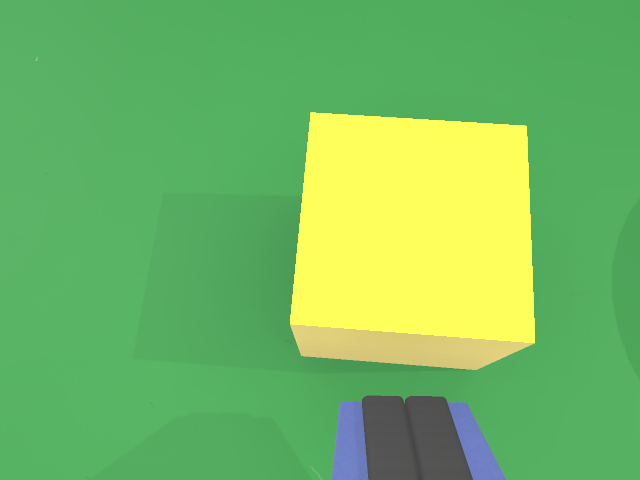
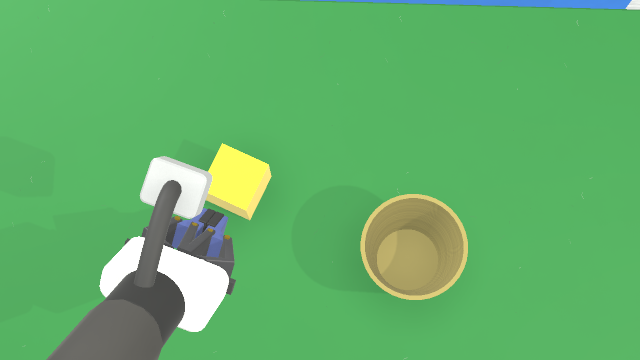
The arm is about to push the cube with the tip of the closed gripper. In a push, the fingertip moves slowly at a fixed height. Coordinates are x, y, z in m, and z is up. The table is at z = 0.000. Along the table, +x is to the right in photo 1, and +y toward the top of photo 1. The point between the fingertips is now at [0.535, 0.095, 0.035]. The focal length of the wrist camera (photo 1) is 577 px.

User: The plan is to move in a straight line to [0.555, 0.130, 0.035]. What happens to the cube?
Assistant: It slides, and turns counterclockwise by about 30° (seen from above).

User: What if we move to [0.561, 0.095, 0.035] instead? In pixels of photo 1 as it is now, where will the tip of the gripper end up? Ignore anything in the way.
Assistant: [545, 454]

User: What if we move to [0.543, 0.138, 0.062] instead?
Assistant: [456, 180]

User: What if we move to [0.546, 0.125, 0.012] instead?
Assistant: [430, 320]

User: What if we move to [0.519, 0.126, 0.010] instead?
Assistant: [320, 315]

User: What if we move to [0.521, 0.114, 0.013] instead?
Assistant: [326, 366]
